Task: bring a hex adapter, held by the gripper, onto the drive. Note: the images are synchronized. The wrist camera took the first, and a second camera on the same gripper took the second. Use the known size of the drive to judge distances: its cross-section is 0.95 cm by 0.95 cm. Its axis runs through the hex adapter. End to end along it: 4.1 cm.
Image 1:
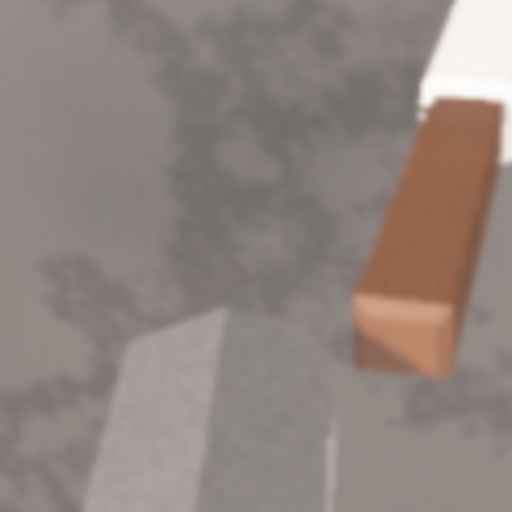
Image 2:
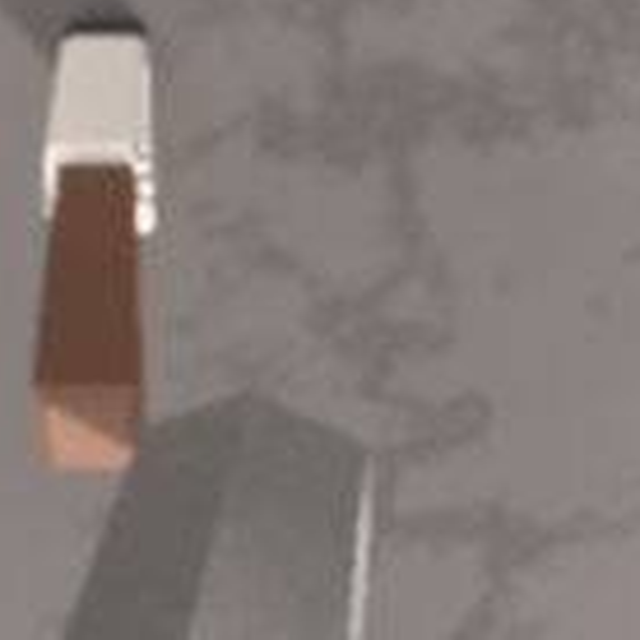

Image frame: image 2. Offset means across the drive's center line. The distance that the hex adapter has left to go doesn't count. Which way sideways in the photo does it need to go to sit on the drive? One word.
left

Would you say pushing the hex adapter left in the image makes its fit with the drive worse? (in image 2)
No

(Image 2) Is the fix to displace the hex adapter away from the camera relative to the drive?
Yes

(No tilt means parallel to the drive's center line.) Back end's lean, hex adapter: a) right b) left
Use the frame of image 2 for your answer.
b

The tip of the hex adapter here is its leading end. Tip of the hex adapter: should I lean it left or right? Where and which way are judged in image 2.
Left.
